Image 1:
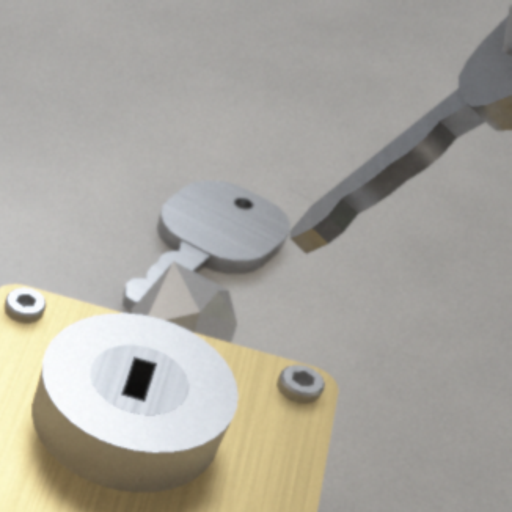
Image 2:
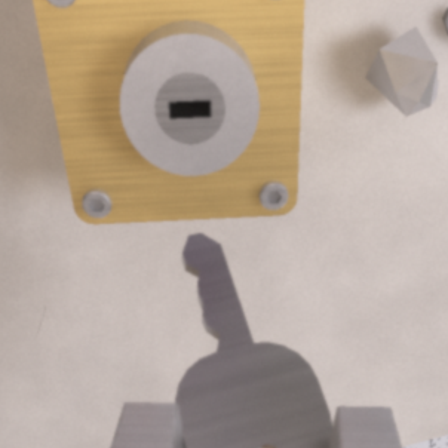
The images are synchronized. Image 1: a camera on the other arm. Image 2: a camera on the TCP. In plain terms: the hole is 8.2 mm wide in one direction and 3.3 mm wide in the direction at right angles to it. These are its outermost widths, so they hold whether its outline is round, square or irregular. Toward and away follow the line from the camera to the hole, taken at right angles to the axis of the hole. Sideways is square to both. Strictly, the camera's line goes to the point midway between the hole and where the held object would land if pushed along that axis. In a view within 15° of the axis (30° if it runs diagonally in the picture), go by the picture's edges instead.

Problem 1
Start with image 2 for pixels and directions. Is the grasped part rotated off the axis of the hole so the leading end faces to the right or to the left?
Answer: left

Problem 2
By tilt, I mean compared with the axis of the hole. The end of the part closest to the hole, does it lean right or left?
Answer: It leans left.

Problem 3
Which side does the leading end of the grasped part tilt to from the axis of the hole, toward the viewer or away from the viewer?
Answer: toward

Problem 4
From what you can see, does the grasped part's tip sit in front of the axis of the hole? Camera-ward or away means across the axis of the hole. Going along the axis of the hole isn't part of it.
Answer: no

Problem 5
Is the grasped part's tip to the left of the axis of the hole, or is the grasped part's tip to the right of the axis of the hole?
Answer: right

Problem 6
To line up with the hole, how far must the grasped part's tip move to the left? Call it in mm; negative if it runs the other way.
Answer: 0.6
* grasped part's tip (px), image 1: (297, 242)
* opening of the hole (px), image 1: (139, 379)
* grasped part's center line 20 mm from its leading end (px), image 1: (456, 118)
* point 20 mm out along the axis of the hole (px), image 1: (178, 269)
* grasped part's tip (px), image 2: (194, 238)
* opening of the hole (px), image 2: (190, 109)
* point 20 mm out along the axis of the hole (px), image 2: (190, 152)
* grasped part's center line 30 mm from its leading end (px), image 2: (246, 396)
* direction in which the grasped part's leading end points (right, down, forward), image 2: [-0.29, -0.92, 0.27]
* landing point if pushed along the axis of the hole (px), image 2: (193, 168)
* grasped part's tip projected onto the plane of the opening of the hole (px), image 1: (224, 404)
